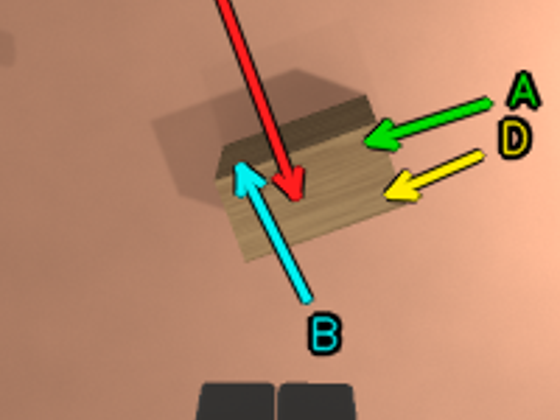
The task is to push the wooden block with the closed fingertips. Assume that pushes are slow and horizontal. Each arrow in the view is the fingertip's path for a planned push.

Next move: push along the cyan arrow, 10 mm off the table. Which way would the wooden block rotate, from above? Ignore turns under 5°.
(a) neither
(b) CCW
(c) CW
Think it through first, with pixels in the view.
The push goes from (306, 299) to (241, 167).
In the view, it goes mostly up.
The center of mass is at (309, 173). Projected to the push's height, it's at (309, 166).
The push's line passes left of the center of mass.
Pushing up, left of the center of mass, turns it clockwise.
Answer: c
